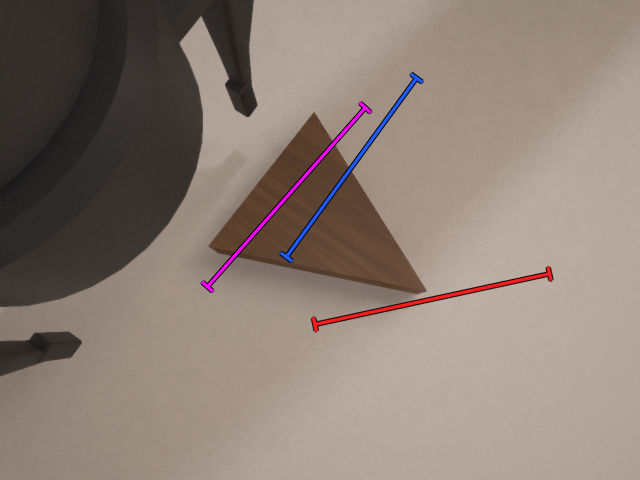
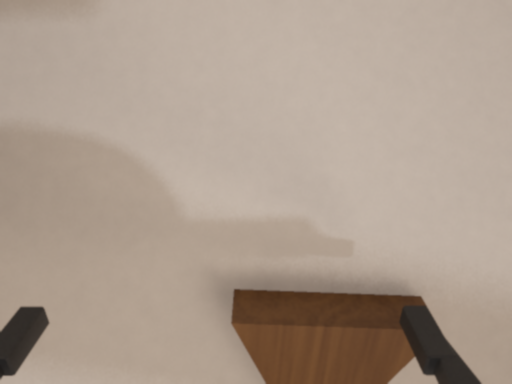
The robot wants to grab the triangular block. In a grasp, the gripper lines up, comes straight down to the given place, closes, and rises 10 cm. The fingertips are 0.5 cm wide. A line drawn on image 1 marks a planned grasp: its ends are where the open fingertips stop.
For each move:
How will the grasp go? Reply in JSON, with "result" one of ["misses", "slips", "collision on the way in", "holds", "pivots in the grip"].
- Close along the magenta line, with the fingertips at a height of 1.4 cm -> {"result": "holds"}
